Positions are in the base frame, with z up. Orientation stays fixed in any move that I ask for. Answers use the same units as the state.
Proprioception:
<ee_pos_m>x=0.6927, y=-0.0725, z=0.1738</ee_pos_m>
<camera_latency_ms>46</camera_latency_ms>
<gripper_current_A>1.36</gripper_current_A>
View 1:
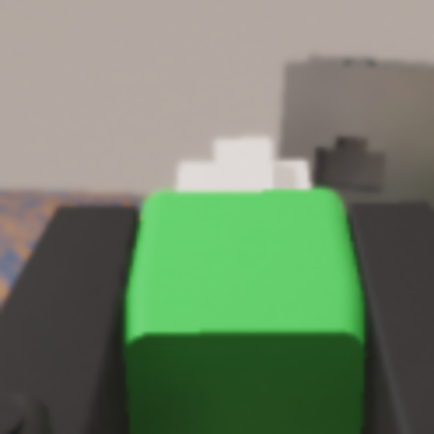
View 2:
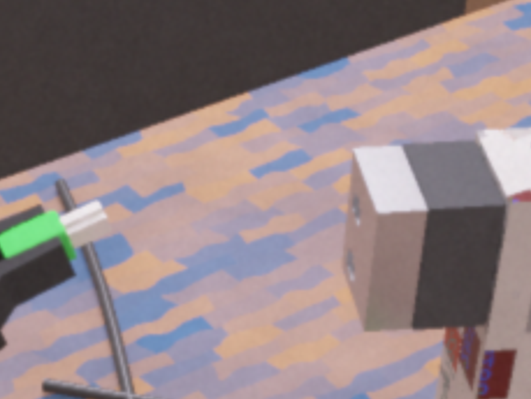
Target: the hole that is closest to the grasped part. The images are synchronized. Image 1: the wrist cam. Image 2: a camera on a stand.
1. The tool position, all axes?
x=0.6927, y=-0.0725, z=0.1738
